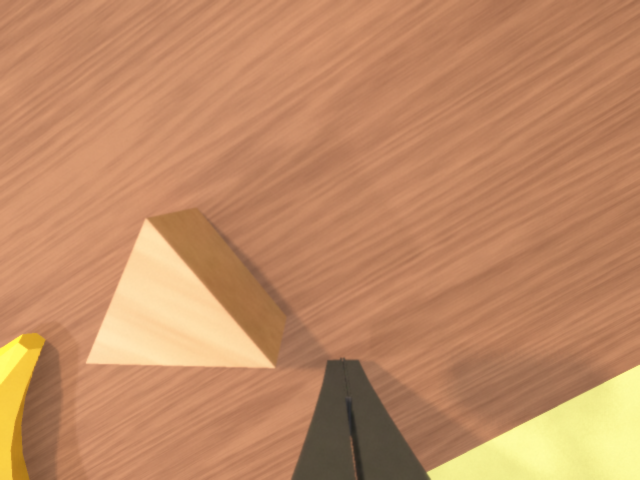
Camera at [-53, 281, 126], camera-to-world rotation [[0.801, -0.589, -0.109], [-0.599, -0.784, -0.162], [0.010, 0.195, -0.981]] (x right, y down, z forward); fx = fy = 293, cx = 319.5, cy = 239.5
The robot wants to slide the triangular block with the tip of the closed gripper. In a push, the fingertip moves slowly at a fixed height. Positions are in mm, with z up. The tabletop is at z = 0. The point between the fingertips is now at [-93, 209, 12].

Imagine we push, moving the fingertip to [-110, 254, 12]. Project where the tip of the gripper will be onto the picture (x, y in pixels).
[246, 318]

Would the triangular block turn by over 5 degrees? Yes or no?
Yes
